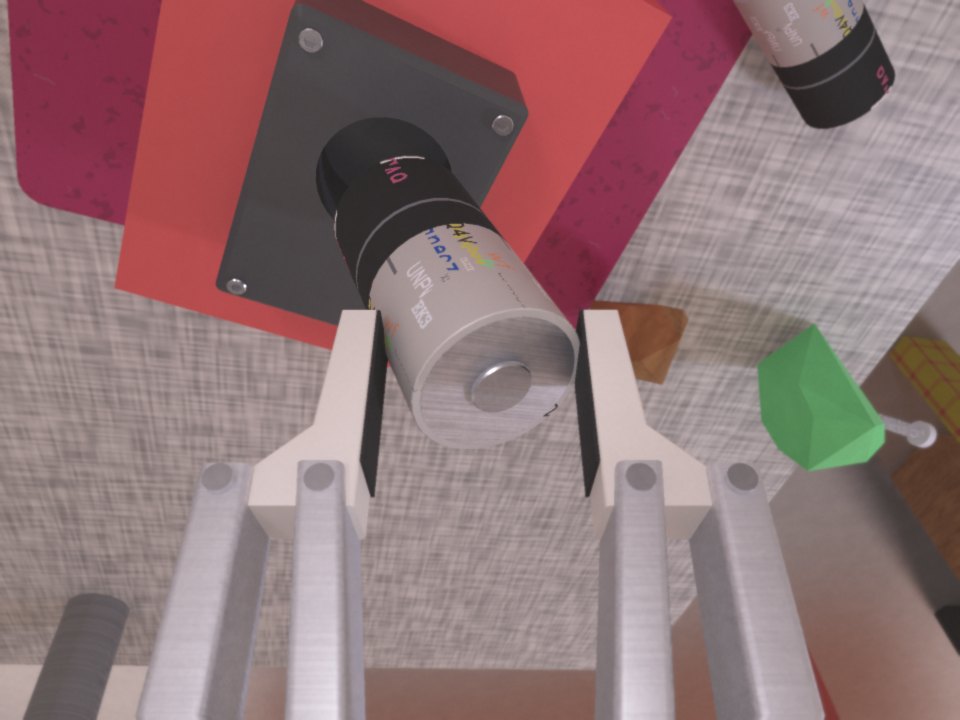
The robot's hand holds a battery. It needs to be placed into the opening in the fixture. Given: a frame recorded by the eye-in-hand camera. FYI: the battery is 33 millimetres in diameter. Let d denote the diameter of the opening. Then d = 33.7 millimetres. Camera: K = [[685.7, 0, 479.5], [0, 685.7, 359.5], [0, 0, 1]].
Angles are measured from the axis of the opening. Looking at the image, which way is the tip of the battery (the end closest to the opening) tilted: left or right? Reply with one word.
left
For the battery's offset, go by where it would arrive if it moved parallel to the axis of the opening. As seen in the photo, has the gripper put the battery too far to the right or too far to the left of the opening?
It has put it too far to the right.
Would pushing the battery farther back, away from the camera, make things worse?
Yes
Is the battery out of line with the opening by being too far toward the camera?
No
